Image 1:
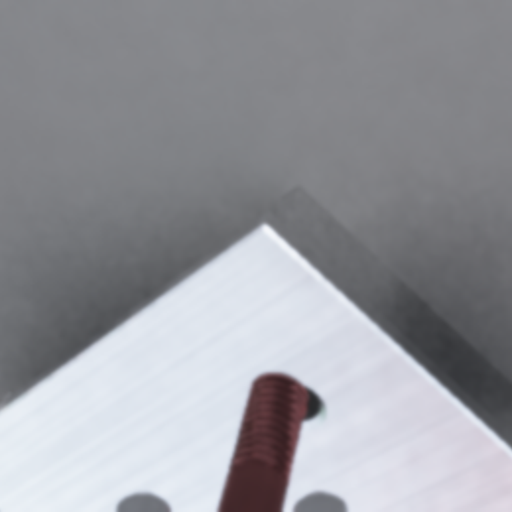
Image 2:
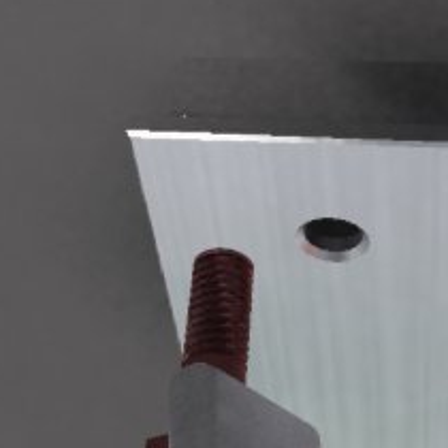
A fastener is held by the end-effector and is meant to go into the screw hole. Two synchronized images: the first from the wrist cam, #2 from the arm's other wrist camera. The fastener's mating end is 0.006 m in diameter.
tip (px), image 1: (280, 390)
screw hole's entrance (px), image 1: (292, 406)
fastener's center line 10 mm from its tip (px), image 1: (259, 475)
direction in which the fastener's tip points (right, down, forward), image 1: [0.22, -0.52, 0.82]
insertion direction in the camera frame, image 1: [0.24, -0.48, 0.84]
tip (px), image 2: (223, 264)
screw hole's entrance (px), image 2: (332, 240)
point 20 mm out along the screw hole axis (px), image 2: (320, 419)
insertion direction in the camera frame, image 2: [0.15, -0.64, 0.75]
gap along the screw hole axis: 11 mm
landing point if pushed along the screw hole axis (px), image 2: (237, 172)
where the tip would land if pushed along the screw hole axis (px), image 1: (301, 315)
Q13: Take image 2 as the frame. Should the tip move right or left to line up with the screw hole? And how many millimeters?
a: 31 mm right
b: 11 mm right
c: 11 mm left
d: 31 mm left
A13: b
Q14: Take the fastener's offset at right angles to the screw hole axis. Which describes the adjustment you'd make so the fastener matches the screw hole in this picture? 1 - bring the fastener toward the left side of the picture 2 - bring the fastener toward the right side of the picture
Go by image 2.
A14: 2
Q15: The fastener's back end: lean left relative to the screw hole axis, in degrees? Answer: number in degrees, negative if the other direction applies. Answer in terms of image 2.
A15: -3
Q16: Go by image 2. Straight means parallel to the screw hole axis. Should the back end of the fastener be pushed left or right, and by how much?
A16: Left, 3°
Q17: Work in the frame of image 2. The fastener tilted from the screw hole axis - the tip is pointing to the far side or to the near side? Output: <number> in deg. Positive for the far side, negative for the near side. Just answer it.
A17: -1
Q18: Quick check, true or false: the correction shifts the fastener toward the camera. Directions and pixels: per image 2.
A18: False
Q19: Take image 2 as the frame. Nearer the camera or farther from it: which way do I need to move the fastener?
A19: Farther from it.
